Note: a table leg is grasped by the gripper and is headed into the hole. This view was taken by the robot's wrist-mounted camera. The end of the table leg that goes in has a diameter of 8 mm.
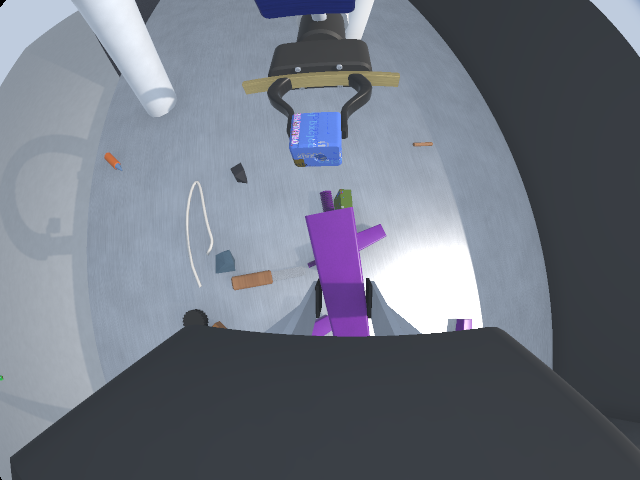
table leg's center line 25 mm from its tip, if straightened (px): (324, 228)
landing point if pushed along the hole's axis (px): (325, 163)
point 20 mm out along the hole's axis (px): (319, 184)
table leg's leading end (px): (325, 192)
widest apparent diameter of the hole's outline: 13 px
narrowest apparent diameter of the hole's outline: 7 px
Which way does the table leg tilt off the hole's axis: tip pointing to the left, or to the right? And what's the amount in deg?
12° left
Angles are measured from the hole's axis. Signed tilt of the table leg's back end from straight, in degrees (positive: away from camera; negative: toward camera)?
+11°
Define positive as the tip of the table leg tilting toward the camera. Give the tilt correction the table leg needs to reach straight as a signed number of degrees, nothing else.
-11
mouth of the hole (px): (320, 158)
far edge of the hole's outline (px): (320, 161)
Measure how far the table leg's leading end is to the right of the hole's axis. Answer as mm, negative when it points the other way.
3.8
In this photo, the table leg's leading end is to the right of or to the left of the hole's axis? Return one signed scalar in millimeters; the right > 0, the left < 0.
3.8
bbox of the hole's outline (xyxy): [313, 154, 326, 161]
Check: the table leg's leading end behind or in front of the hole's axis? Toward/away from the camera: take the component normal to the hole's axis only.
behind
